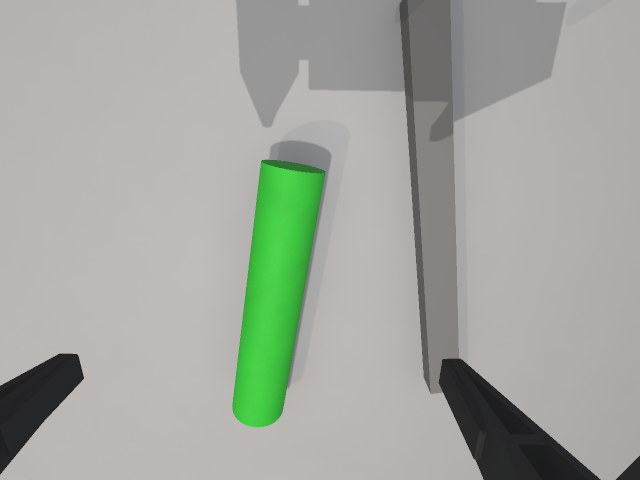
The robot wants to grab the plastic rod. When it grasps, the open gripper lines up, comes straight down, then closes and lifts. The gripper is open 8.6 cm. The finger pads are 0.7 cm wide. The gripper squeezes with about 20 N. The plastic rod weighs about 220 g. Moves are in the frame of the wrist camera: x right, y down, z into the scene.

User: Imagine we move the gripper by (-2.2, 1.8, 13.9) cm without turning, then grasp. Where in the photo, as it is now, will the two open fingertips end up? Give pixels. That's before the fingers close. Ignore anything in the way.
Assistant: (197, 314) and (329, 316)

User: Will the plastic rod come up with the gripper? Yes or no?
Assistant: No

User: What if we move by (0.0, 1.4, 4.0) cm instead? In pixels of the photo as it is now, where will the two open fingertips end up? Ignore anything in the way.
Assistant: (161, 363) and (400, 366)

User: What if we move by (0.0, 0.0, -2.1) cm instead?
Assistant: (0, 409) and (481, 415)

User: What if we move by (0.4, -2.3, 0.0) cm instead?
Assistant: (100, 271) and (458, 276)
